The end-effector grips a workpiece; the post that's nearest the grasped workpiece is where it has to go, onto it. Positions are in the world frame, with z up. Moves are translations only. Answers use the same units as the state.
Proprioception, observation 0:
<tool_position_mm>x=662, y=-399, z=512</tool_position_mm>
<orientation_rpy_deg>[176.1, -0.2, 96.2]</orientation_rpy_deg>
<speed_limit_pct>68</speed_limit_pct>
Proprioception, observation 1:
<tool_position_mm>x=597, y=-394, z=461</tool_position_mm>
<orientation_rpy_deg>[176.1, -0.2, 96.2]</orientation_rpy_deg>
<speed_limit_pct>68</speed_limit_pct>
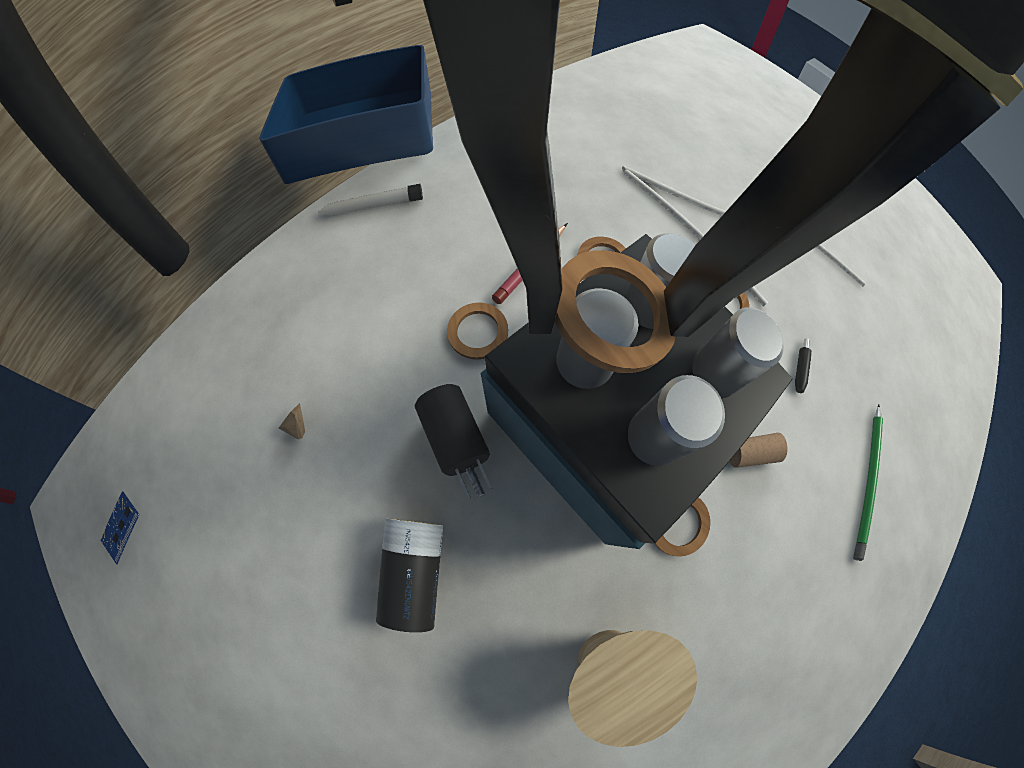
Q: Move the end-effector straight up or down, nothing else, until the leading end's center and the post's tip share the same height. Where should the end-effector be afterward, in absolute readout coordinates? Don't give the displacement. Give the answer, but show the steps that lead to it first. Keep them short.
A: Now at x=597, y=-394, z=461
Move by x=0, y=0, z=-12
x: 597 + 0 = 597
y: -394 + 0 = -394
z: 461 - 12 = 449
Final answer: x=597, y=-394, z=449
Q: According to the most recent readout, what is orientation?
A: [176.1, -0.2, 96.2]
